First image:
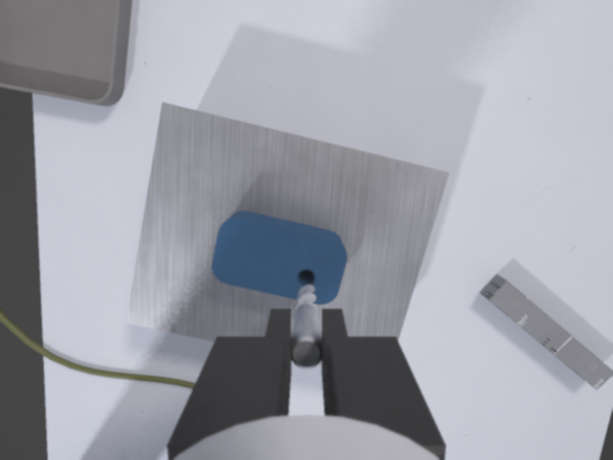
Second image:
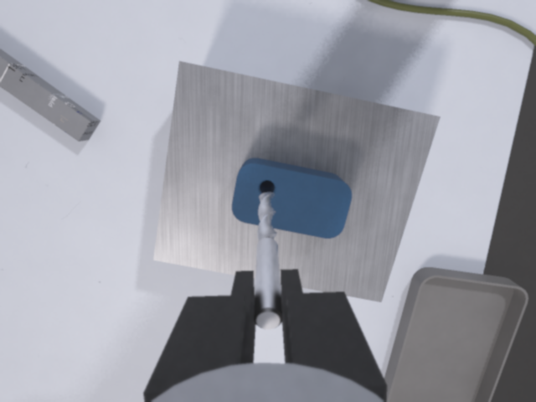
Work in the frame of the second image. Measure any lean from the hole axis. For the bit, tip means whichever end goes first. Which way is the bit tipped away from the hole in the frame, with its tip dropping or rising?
rising
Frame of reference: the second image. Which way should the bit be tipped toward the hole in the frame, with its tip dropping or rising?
dropping
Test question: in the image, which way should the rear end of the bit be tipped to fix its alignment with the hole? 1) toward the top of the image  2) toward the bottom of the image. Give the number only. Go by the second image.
1
